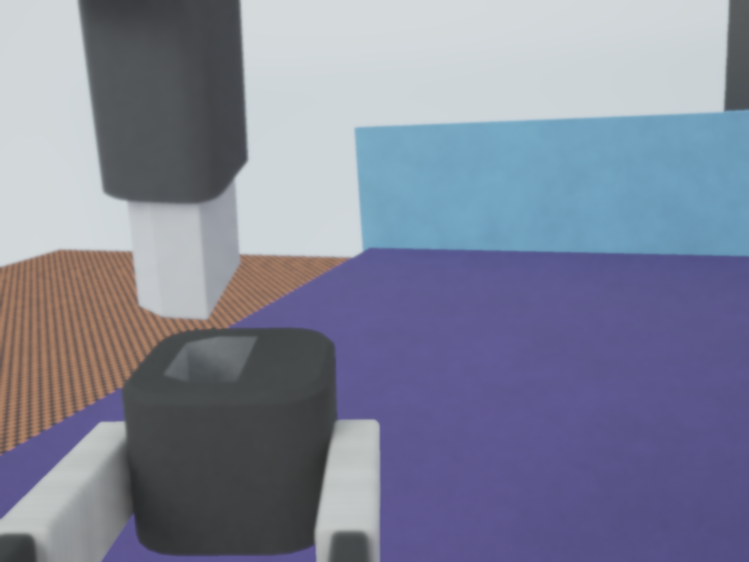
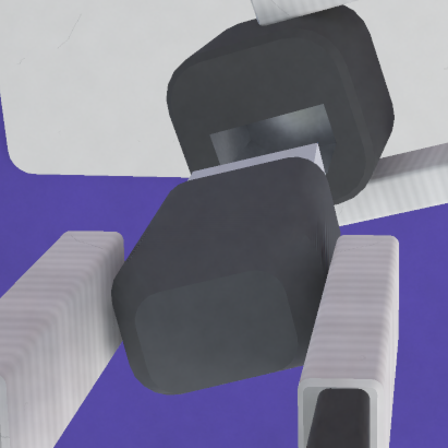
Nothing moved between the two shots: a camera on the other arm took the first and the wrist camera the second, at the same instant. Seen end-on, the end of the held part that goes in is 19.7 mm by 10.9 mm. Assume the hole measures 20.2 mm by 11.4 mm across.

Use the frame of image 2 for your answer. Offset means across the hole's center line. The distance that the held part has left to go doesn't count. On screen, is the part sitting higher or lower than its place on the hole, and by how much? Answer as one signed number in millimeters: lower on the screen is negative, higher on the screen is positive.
-2 mm
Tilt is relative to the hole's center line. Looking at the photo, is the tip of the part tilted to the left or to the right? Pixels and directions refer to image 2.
To the left.
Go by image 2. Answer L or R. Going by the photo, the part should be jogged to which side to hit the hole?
L
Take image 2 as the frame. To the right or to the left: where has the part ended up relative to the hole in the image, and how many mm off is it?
To the right, 1 mm
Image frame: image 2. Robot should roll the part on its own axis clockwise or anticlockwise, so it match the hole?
anticlockwise
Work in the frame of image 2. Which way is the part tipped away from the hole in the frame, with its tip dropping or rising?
dropping
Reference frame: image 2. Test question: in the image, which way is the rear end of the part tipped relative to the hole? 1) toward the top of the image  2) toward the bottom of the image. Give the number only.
1
